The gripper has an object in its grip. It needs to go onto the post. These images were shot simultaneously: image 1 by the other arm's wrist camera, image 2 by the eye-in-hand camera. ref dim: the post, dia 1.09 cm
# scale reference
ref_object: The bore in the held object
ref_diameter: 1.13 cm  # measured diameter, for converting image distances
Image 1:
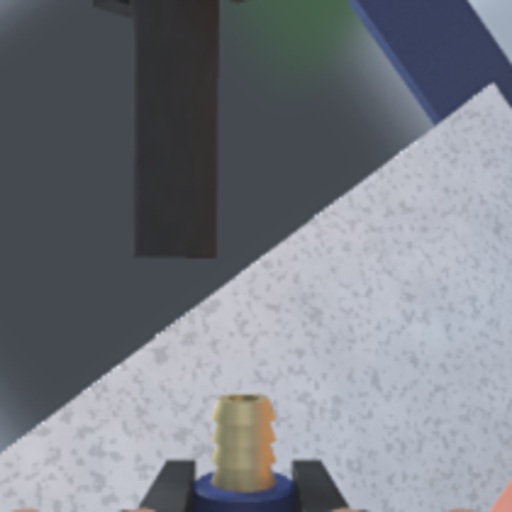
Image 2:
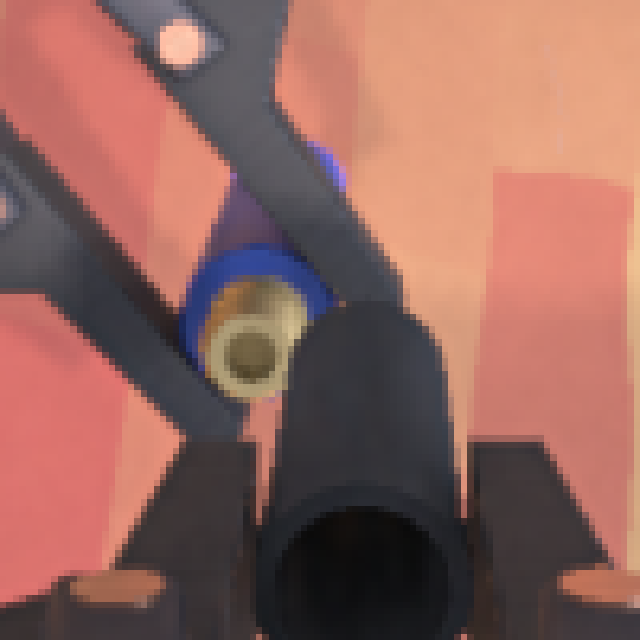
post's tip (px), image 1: (243, 398)
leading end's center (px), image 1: (174, 257)
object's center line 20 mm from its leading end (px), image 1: (175, 134)
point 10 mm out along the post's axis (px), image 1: (243, 338)
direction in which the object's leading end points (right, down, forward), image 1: [-0.01, 0.99, 0.12]
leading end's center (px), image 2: (366, 376)
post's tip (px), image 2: (251, 356)
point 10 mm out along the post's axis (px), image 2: (245, 382)
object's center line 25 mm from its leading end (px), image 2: (364, 464)
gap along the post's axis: 23.1 mm
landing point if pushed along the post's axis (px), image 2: (366, 316)
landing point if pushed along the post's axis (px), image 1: (176, 393)
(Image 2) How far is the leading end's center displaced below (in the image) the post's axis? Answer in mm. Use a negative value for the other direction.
-4.0
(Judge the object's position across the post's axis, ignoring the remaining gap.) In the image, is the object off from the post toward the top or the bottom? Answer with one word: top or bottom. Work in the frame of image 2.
top
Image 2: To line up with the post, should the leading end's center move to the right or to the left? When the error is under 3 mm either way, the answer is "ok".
left
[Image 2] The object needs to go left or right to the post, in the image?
Left
